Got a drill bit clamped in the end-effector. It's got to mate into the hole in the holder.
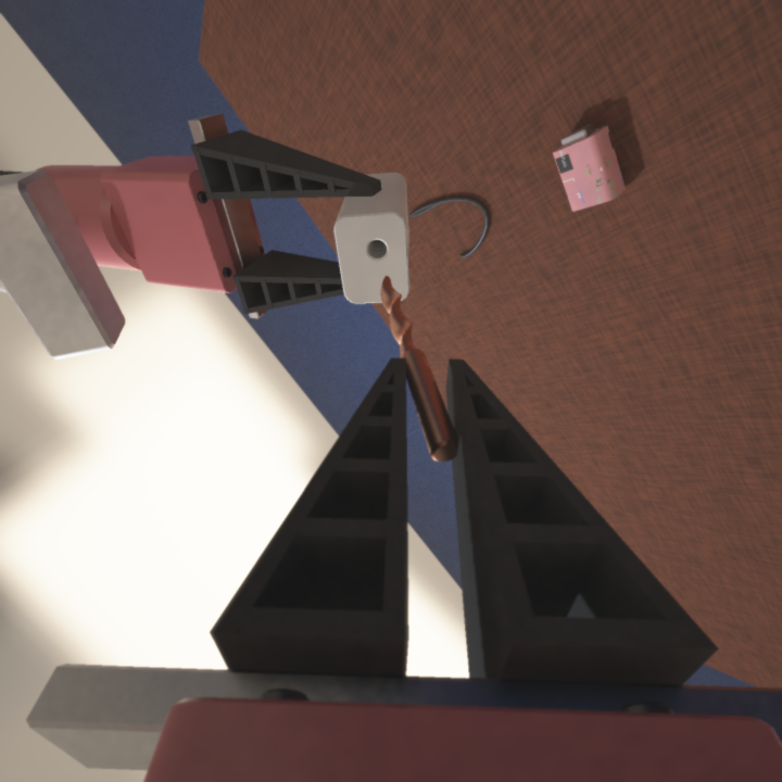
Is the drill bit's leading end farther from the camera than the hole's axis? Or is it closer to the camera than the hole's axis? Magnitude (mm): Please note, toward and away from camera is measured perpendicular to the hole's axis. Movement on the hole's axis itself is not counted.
0 mm
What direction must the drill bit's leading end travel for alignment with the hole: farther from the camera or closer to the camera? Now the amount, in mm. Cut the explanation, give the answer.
0 mm
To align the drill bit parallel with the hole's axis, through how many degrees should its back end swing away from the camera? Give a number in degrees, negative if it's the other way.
-0.9
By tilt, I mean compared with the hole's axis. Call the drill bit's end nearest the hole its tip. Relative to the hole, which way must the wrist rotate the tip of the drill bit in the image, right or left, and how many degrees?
Right, 11.7 degrees
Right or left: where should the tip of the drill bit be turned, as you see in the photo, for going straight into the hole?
right
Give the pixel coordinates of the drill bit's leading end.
x=387, y=284
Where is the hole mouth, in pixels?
x=377, y=250
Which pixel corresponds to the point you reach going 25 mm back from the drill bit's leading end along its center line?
x=402, y=327
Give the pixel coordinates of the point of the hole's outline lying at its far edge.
x=376, y=259
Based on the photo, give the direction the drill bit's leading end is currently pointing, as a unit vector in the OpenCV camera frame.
[-0.17, -0.65, 0.74]
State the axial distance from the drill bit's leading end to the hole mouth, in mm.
26
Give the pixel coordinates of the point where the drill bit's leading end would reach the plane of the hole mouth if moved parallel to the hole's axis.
x=389, y=252
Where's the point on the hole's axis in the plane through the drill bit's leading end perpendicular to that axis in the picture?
x=372, y=281
